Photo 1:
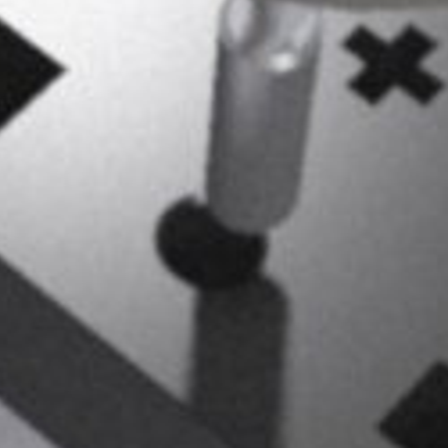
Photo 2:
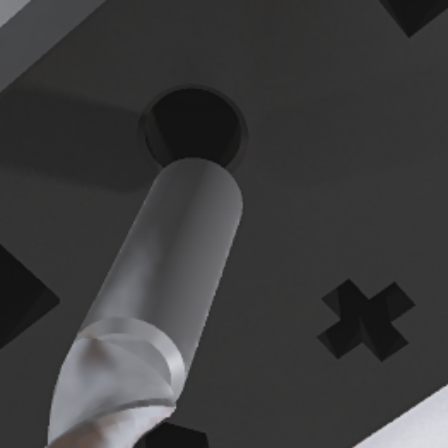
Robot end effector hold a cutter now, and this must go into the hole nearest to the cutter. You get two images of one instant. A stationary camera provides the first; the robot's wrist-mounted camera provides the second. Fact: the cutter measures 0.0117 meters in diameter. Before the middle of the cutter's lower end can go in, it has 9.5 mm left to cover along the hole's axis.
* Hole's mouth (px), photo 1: (211, 241)
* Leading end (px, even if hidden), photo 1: (250, 192)
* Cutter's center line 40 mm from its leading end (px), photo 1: (268, 44)
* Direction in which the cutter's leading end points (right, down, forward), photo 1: [0.03, 0.51, 0.86]
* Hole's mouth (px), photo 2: (192, 137)
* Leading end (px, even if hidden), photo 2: (198, 198)
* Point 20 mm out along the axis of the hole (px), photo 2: (189, 208)
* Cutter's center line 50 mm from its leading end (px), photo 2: (117, 393)
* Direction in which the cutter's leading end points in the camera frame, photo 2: [0.08, -0.53, 0.85]
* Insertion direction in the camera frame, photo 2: [-0.06, -0.61, 0.79]
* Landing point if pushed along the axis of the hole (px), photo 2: (199, 165)
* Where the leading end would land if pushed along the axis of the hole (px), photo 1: (242, 233)
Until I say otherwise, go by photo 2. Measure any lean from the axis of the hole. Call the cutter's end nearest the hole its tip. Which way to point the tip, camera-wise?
Toward the camera.
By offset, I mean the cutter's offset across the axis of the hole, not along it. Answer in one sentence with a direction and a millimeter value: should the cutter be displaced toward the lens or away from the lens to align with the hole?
It should be displaced 4.0 mm toward the lens.
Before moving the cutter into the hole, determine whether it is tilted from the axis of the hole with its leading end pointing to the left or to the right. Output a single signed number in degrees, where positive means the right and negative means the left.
8
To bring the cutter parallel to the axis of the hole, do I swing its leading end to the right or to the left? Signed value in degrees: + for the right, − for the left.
-8
